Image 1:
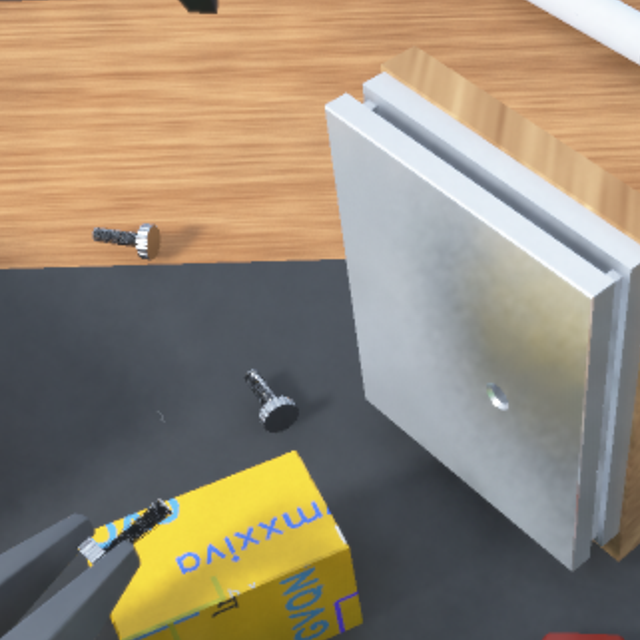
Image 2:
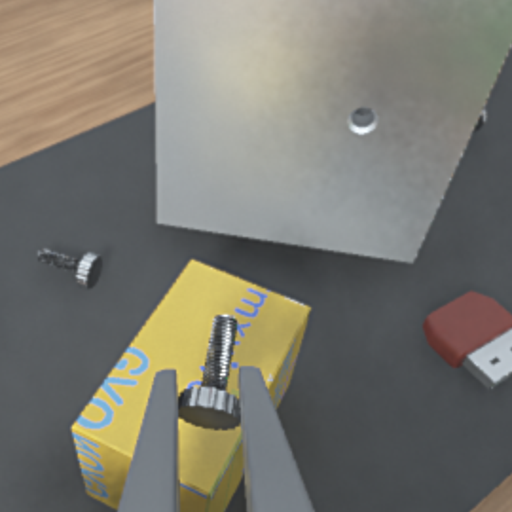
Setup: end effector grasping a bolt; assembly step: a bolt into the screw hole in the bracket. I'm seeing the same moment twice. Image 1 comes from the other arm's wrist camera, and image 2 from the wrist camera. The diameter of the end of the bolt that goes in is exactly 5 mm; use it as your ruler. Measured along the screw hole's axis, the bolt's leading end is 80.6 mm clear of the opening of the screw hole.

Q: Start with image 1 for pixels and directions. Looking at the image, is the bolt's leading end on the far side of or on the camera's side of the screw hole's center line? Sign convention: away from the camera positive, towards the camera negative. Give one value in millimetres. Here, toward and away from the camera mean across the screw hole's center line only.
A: 9.0
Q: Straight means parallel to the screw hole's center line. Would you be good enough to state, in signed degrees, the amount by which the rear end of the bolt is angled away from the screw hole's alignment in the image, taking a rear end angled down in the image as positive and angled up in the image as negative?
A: +5°
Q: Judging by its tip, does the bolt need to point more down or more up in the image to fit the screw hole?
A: down
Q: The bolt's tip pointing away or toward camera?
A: toward
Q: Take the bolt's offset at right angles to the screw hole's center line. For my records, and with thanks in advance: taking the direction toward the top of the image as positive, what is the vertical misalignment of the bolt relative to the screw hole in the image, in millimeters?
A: +24.7 mm
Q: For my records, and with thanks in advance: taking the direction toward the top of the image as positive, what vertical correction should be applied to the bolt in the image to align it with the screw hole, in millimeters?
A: -24.7 mm
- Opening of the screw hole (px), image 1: (497, 396)
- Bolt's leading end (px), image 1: (166, 505)
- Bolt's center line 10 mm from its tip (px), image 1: (131, 535)
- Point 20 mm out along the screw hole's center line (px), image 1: (438, 439)
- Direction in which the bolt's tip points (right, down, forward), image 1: [0.69, -0.66, 0.30]
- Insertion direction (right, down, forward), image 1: [0.70, -0.57, 0.43]
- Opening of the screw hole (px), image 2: (362, 120)
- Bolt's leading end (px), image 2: (225, 320)
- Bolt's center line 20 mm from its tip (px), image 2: (208, 415)
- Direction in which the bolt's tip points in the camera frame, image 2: [0.19, -0.88, 0.45]
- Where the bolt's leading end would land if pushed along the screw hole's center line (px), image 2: (272, 87)
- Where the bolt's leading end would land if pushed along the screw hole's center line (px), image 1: (427, 325)
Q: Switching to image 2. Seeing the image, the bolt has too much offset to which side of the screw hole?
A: The left
